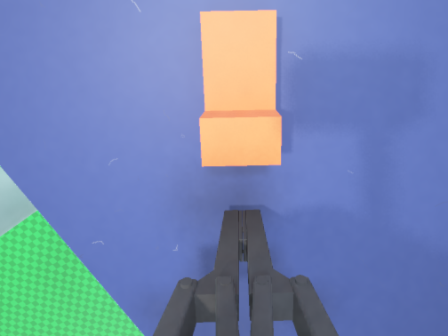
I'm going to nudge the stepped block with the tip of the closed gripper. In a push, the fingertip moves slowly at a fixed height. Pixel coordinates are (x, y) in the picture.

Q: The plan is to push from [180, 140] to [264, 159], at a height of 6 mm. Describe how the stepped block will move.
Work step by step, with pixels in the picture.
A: In the picture, it goes mostly right.
The center of mass is at [240, 99].
The push's line passes below the center of mass.
Pushing right, below the center of mass, turns it counterclockwise.
Answer: It slides, and turns counterclockwise by about 50° (seen from above).
